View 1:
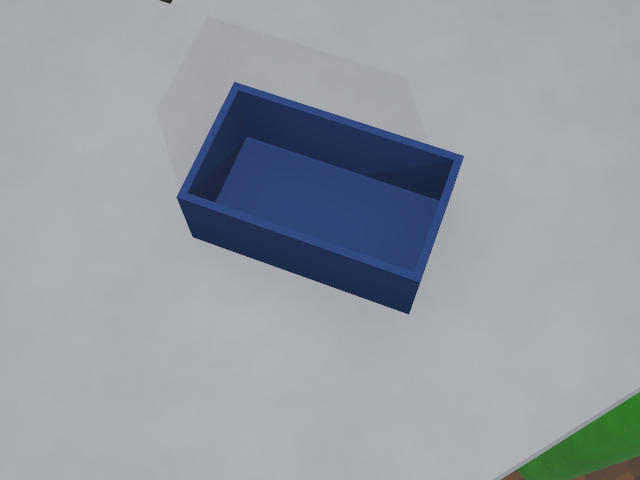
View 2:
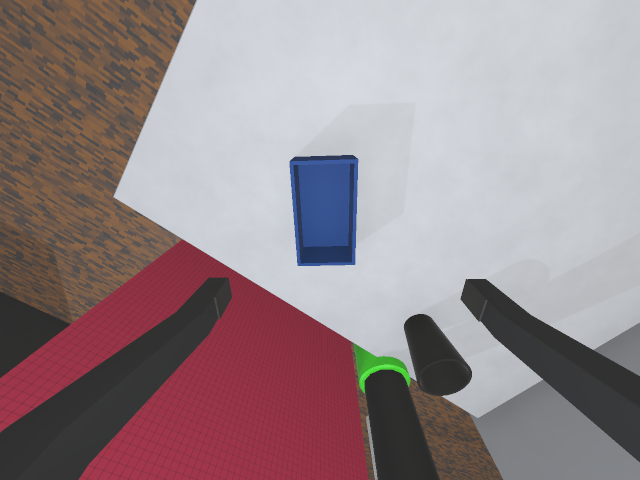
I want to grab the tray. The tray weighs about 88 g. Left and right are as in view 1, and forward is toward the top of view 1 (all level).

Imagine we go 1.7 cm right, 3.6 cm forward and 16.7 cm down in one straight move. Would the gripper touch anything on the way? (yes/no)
no
